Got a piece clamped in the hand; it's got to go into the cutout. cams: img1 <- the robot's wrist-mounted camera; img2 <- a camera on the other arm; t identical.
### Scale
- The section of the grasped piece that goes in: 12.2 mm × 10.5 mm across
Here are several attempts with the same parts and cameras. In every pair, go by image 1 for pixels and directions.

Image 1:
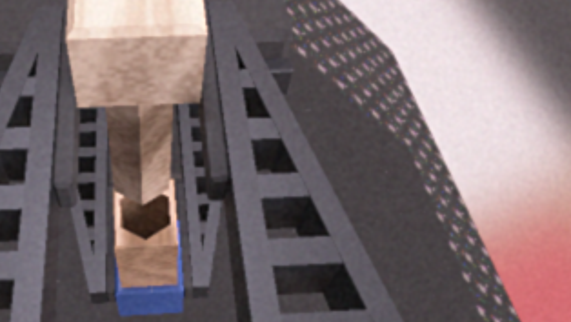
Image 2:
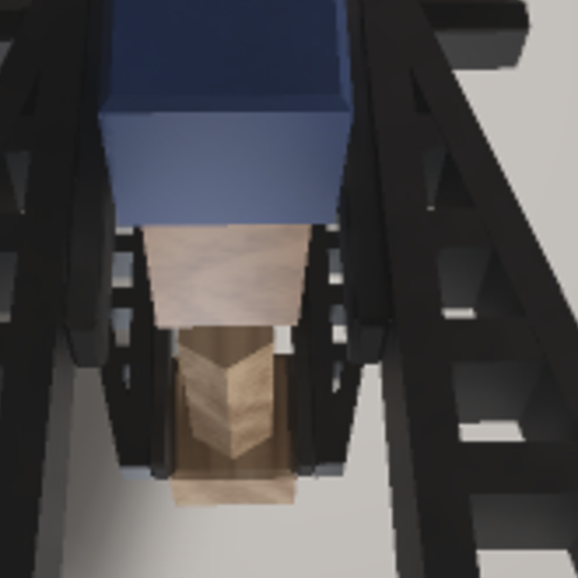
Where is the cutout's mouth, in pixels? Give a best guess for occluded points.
(144, 211)
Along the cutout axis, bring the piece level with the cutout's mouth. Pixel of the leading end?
(144, 211)
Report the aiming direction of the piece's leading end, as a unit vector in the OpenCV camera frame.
[-0.02, 0.62, 0.78]

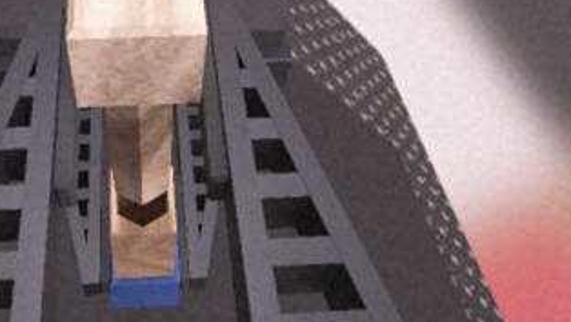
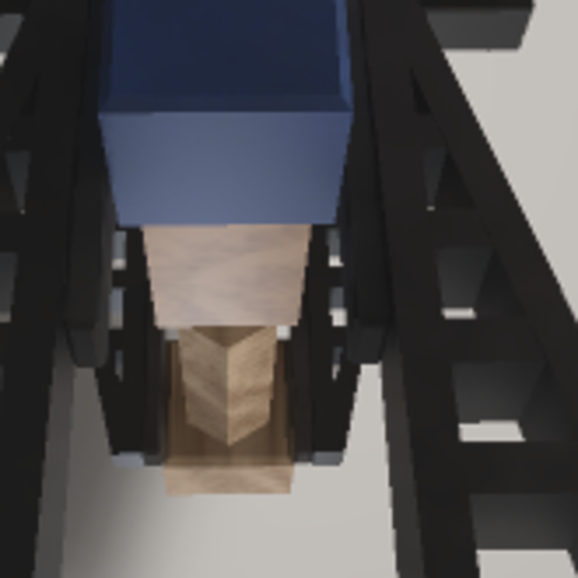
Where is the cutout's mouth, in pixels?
(142, 198)
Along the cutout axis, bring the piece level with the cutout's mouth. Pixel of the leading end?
(142, 198)
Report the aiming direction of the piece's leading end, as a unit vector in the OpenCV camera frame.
[-0.02, 0.62, 0.78]
